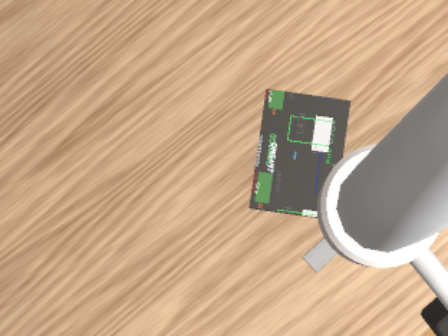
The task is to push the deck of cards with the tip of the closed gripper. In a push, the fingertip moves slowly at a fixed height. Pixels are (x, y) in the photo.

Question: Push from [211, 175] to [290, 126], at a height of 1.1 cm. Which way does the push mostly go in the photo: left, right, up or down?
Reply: right

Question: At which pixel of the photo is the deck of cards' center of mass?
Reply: [299, 155]

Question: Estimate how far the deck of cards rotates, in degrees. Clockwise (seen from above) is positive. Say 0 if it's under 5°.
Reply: 31
